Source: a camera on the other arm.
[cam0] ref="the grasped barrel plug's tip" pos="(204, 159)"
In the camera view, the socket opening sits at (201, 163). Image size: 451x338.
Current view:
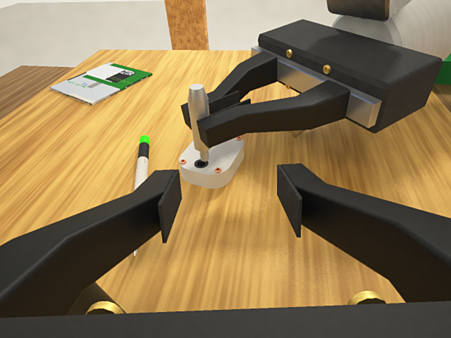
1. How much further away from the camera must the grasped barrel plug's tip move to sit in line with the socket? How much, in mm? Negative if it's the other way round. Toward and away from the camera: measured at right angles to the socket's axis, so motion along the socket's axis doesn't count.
1.3
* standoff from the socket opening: 3.8 mm
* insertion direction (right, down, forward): [0.05, 0.75, 0.66]
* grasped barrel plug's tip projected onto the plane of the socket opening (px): (205, 164)
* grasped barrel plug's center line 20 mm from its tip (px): (201, 133)
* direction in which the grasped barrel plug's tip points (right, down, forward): [0.05, 0.75, 0.66]
